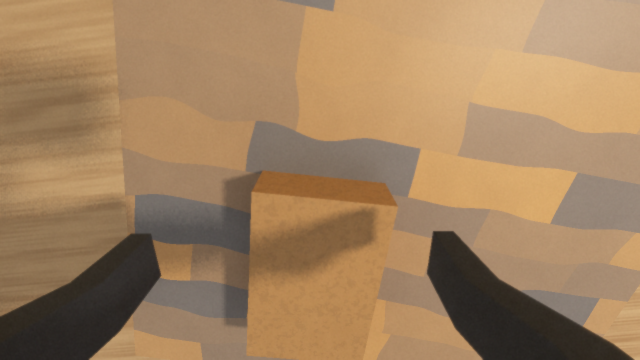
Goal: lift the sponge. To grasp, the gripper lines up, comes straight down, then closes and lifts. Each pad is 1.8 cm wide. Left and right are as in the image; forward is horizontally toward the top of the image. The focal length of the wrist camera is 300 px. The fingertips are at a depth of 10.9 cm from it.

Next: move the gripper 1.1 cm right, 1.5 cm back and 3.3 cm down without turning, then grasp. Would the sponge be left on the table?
No

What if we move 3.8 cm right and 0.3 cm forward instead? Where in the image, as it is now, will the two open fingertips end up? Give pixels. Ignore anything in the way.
[259, 248] and [535, 245]

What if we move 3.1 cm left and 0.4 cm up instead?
[60, 262] and [343, 260]

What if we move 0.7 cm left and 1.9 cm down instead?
[163, 228] and [398, 226]

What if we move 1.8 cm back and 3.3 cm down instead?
[198, 246] and [401, 244]

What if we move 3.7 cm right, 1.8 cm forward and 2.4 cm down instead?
[265, 185] and [504, 182]

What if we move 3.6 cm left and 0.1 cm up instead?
[53, 257] and [329, 254]

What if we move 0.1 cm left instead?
[153, 255] and [426, 252]

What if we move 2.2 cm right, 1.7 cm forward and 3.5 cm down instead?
[236, 177] and [455, 175]
